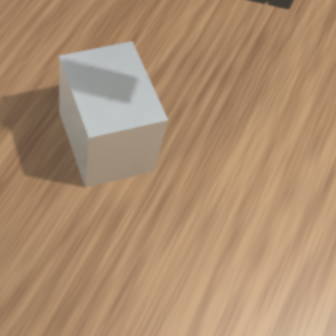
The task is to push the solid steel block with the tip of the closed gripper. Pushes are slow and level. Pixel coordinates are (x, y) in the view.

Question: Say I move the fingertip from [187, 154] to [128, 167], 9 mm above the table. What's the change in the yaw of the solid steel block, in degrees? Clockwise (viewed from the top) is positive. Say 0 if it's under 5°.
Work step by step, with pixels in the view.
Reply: In the view, it goes mostly left.
The center of mass is at [108, 115]. Projected to the push's height, it's at [106, 131].
The push's line passes below the center of mass.
Pushing left, below the center of mass, turns it clockwise.
Answer: 36
